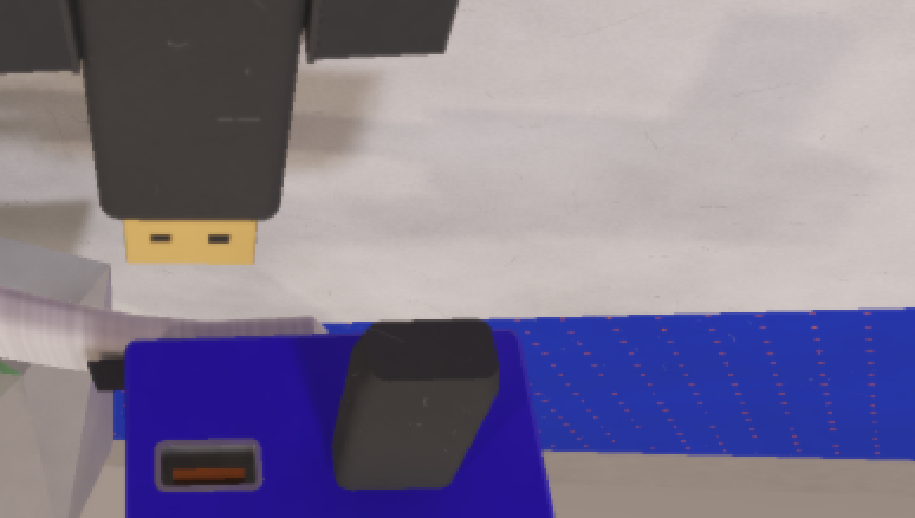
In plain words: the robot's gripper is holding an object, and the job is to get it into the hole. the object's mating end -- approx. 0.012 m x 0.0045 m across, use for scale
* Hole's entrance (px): [208, 465]
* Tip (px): [189, 243]
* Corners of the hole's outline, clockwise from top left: [160, 446], [254, 444], [257, 483], [161, 486]
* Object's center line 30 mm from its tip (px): [189, 70]
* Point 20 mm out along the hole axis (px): [206, 417]
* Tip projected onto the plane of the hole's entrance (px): [200, 447]

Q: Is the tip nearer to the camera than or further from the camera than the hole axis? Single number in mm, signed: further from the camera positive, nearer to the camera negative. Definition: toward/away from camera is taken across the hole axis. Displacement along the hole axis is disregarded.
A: 2

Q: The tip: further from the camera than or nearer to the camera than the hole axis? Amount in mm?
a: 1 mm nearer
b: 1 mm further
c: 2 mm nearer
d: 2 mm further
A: d
